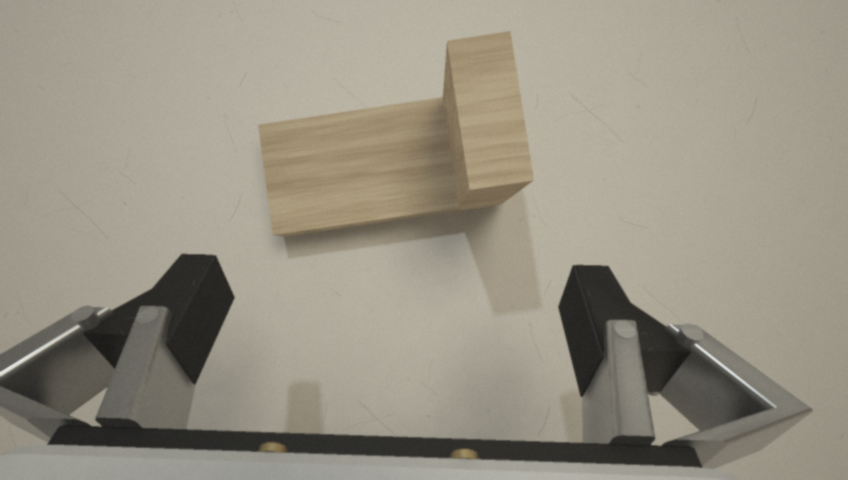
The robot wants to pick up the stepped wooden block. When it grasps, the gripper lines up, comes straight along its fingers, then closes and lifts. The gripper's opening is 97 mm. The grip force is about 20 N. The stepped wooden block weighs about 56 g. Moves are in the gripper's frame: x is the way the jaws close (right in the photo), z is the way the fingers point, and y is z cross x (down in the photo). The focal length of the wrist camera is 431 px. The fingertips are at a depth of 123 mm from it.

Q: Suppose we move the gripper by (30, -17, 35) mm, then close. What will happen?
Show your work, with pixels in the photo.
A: Open fingertips: (343, 162) and (649, 169)
Their height above the table: 48 mm
Way in: clear.
The fingers overlap it by 14 mm from their tips.
Width at the pads: 21 mm
Once gripped, the pads press on it head-on.
Weight: about 56 g
Center of mass: (419, 153)
The pads can hold that.
Answer: It's held firmly, and lifts cleanly.
